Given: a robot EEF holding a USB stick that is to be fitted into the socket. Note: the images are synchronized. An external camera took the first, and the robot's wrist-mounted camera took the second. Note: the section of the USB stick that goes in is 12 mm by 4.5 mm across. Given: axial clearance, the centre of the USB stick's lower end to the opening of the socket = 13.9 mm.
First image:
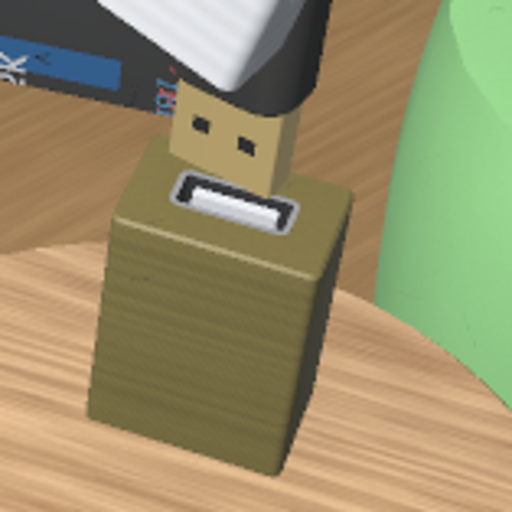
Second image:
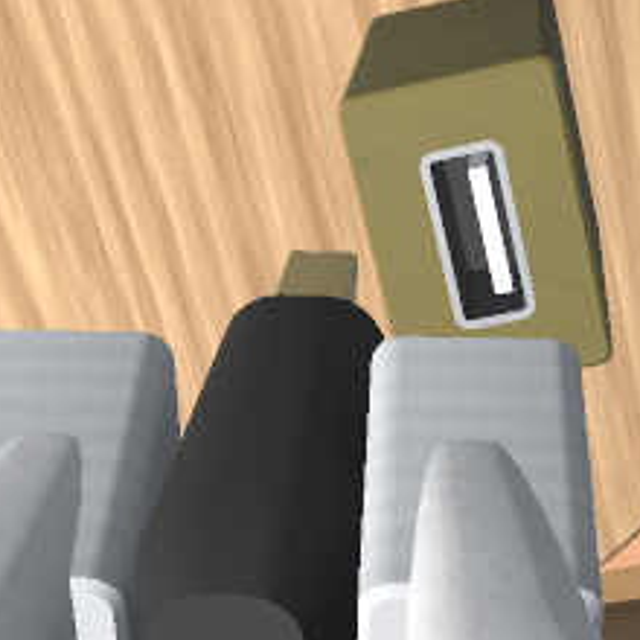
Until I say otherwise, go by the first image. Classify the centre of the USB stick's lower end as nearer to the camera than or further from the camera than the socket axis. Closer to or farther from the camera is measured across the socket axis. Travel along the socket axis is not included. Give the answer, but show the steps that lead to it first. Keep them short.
The first image: tip at (228, 166), socket at (234, 202)
The second image: tip at (323, 336), socket at (478, 236)
Let g be the gap along the axis, d the offset away from the first image's camera, and s the offset to the right in the first image
s ≈ -1.3 mm
In the first image it looks 3.6 mm out along the axis: 0.75 g + 0.66 d = 3.6
In the second image it looks -9.9 mm across the axis (right is positive): 0.9 d + 0.44 s = -9.9
Solving: g = 13.9 mm, d = -10.4 mm
Answer: Nearer
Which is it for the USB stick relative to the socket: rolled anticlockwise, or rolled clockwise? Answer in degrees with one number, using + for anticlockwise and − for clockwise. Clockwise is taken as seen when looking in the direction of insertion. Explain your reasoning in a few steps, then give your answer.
Across its tip, its midline runs from (178, 142) to (278, 190)
Matched to the socket, that would run from (172, 150) to (284, 182)
So it's rolled about 14° clockwise
Answer: -14
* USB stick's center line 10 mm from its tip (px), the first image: (240, 91)
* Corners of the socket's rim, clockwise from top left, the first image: (187, 173), (294, 205), (282, 232), (174, 200)
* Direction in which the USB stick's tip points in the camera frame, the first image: [-0.05, 0.76, 0.65]
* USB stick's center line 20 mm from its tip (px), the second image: (292, 451)
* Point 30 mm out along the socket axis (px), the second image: (468, 385)
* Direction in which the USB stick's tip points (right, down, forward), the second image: [0.05, -0.43, 0.90]
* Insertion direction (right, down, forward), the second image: [0.05, -0.44, 0.90]
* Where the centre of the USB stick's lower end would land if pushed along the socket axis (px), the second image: (341, 273)
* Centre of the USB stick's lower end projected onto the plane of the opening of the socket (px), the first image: (211, 264)
